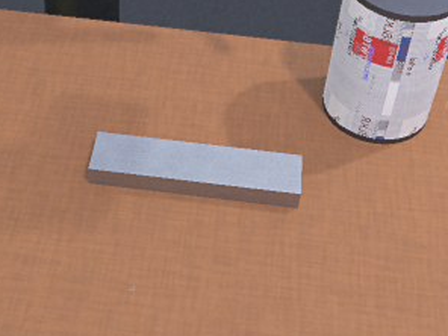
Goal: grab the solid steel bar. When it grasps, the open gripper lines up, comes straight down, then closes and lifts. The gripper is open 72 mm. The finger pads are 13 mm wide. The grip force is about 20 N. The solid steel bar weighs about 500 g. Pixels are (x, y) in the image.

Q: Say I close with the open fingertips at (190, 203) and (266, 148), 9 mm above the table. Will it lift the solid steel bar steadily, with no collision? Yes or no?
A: No
